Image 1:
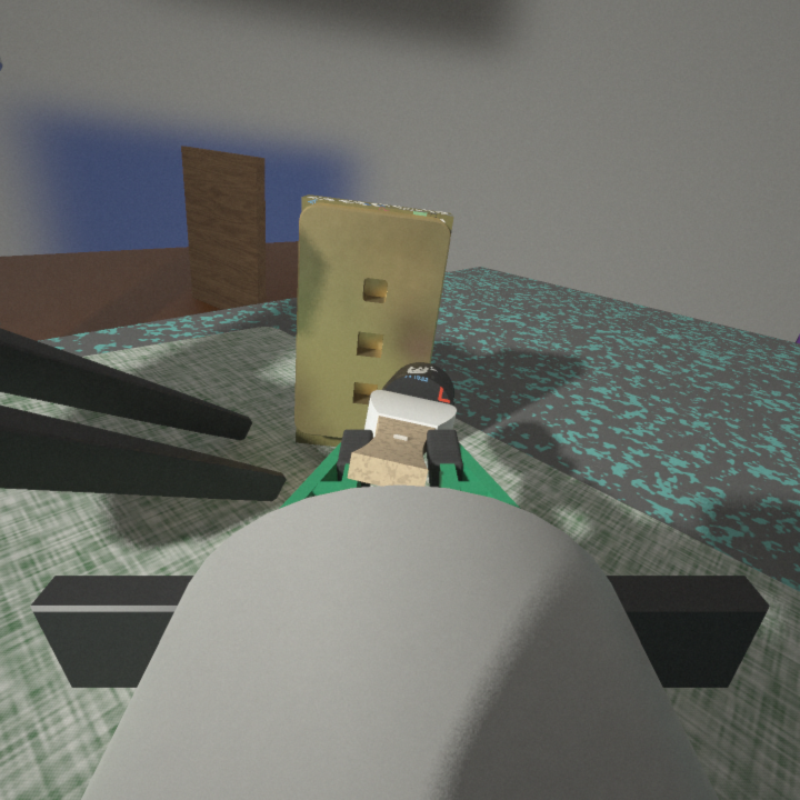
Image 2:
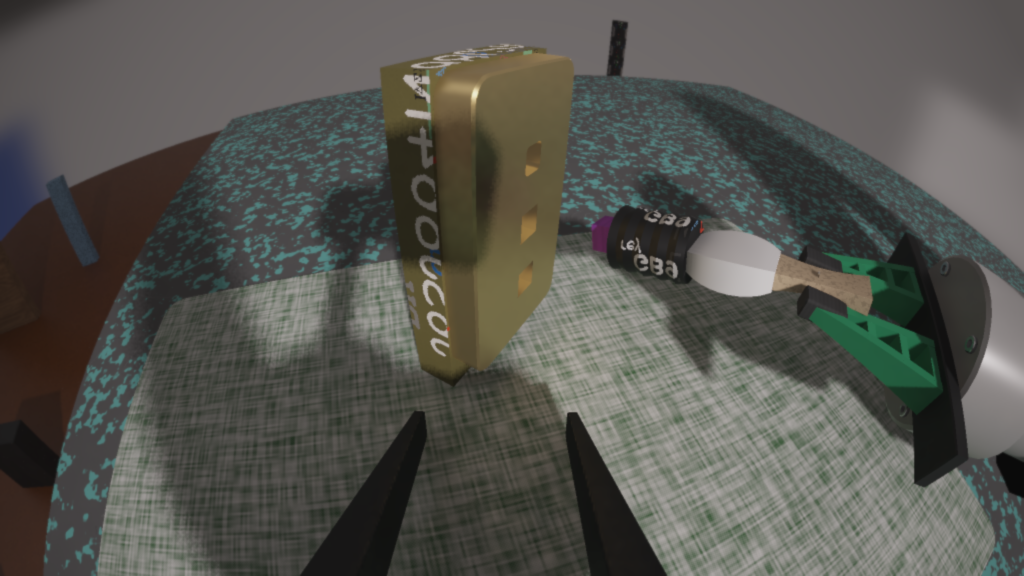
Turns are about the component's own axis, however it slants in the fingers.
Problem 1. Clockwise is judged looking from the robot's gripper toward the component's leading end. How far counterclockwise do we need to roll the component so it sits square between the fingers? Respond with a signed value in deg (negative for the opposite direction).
11

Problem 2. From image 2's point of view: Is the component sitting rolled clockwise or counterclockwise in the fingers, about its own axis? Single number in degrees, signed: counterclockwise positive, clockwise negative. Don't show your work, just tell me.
-11
